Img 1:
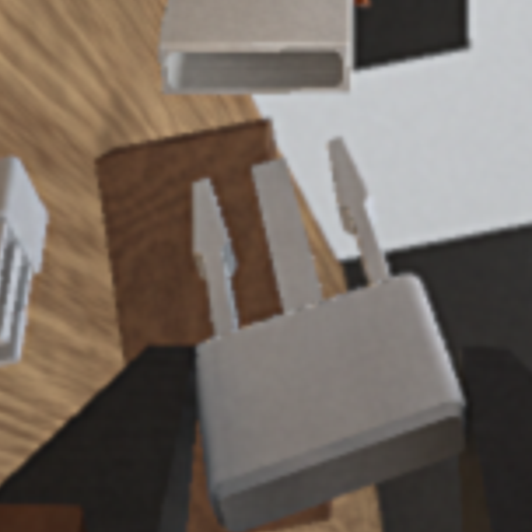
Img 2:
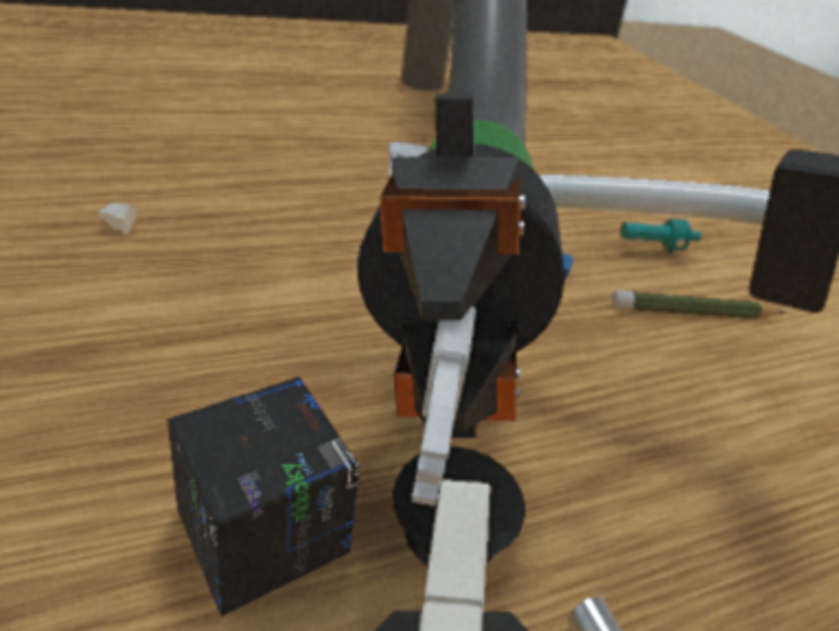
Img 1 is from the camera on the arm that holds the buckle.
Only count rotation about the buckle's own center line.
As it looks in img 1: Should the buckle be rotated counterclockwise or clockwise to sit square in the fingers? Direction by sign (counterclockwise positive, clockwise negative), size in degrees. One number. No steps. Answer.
-11
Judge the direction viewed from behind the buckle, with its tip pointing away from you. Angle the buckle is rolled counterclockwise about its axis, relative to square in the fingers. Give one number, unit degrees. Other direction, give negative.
11
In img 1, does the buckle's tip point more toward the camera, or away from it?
away
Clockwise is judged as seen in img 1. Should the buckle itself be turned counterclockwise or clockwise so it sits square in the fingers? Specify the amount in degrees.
11° clockwise
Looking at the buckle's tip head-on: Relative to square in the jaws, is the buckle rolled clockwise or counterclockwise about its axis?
clockwise
